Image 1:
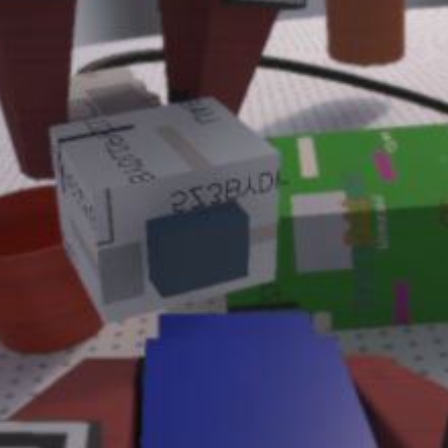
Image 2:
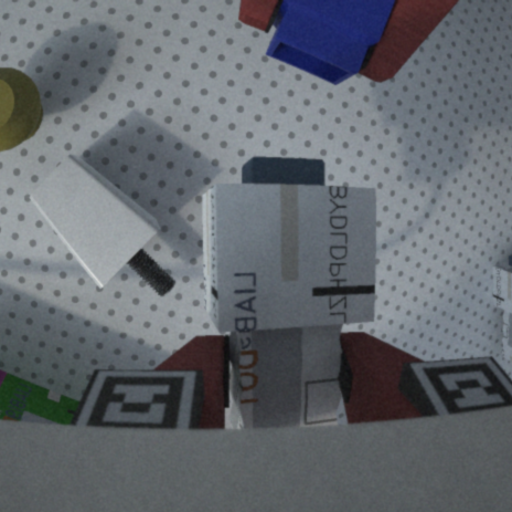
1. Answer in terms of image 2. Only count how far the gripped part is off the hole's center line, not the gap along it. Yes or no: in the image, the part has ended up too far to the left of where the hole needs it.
No
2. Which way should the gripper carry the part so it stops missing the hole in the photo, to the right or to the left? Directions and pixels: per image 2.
It should carry it to the left.
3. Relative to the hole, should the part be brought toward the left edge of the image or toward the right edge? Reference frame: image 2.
It should be brought toward the left edge.
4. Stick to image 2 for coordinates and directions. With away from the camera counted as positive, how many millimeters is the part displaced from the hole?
-4.1 mm
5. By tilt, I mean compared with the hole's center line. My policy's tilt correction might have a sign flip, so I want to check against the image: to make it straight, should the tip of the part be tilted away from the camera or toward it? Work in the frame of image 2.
The tip should be tilted toward the camera.
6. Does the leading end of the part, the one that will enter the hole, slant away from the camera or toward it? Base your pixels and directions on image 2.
away
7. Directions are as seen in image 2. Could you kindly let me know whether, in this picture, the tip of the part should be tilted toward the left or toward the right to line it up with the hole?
The tip should be tilted toward the right.
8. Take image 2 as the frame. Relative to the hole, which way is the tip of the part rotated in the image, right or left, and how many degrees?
Left, 21.8 degrees
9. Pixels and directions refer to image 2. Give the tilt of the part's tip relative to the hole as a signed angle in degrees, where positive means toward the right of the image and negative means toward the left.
-21.8°
